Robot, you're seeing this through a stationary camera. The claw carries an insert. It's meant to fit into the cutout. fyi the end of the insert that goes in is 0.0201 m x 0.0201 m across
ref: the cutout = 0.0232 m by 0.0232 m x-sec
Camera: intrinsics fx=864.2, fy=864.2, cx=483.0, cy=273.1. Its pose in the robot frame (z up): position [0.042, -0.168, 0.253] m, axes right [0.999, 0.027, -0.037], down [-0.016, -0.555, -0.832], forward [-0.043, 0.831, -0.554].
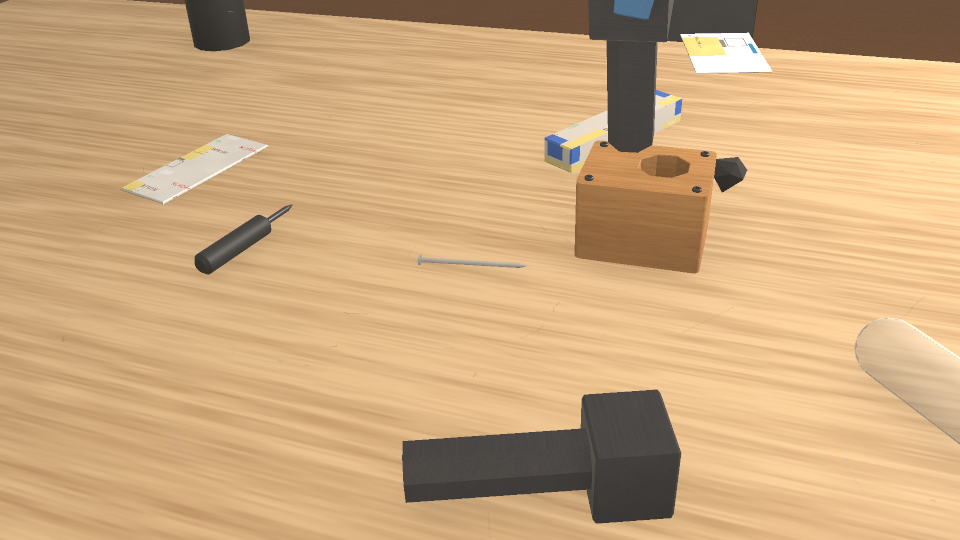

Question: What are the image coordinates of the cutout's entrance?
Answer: [664, 165]
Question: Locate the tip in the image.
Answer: [631, 137]
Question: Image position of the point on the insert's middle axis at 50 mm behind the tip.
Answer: [632, 45]
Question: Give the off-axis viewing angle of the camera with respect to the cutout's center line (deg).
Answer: 63.6 degrees
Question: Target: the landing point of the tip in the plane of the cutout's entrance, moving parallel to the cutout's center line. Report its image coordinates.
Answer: [628, 175]
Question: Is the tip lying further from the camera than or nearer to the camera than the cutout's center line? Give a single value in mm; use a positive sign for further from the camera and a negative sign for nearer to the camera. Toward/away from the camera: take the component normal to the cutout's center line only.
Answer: -12
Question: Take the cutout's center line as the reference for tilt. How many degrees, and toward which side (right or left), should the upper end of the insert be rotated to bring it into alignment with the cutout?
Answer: 1.9° to the right
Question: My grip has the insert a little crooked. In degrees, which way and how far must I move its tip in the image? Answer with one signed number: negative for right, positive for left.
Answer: 1.9°
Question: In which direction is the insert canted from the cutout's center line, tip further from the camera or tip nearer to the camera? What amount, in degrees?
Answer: Further, 15.8 degrees
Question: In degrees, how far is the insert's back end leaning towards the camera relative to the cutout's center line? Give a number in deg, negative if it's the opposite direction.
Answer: 15.8
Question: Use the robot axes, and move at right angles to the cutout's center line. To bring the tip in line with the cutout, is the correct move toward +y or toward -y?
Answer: +y
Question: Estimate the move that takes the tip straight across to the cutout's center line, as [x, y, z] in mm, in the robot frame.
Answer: [17.9, 9.3, 0.0]
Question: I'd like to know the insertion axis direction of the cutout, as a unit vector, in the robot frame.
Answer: [0.00, 0.00, -1.00]
